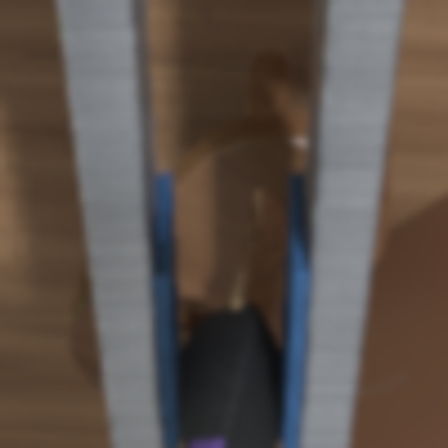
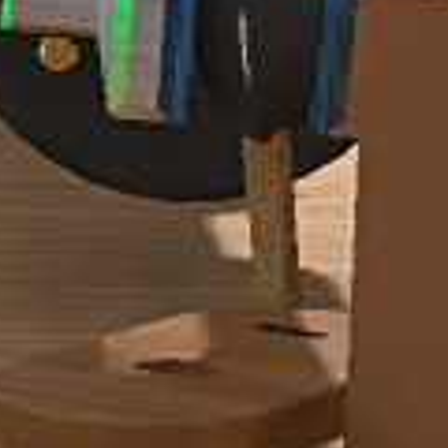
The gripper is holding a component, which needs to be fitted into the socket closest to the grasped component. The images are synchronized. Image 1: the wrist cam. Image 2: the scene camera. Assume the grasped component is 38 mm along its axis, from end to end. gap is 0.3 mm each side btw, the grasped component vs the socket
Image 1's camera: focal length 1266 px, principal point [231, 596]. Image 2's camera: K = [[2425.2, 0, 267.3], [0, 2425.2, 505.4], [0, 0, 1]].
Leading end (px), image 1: [273, 208]
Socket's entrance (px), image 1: [281, 221]
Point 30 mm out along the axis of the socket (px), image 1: [272, 397]
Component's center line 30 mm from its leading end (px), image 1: [228, 412]
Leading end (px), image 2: [278, 300]
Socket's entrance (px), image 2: [291, 331]
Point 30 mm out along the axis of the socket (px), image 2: [304, 18]
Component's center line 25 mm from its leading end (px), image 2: [258, 51]
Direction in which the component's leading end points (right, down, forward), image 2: [0.08, 0.90, 0.43]
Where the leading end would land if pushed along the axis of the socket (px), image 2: [277, 323]
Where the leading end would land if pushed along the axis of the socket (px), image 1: [274, 196]
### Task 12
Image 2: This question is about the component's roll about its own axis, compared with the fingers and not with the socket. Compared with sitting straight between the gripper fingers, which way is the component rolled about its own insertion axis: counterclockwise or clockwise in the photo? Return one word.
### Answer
counterclockwise
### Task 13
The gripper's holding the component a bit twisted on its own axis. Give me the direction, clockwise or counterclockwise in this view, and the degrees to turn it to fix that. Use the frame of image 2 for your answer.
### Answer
Clockwise, 25°
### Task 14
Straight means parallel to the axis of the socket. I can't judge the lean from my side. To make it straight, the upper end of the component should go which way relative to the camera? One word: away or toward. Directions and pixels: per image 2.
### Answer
away
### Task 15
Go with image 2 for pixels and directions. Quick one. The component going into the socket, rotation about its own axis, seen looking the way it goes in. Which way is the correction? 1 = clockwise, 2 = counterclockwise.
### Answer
2
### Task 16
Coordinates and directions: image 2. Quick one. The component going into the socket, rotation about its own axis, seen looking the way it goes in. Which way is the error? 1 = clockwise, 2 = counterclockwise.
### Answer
1
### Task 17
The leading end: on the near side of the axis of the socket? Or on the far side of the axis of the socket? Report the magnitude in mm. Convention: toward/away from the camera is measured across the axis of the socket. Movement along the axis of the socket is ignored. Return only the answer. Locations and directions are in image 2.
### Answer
Far side, 3.6 mm
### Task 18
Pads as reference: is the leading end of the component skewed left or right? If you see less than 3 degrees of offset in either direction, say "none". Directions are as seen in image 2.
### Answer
Right
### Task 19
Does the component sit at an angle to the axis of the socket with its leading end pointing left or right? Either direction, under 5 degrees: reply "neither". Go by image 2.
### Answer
Right
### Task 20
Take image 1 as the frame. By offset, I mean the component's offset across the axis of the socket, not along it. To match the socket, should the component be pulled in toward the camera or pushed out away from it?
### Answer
Pushed out
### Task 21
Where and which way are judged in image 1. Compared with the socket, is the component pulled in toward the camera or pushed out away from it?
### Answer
Pulled in
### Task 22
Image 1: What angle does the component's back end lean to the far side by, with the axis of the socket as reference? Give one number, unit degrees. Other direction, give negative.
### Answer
+9
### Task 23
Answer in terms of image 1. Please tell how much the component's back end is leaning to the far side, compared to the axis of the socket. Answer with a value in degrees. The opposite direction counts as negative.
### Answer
+9
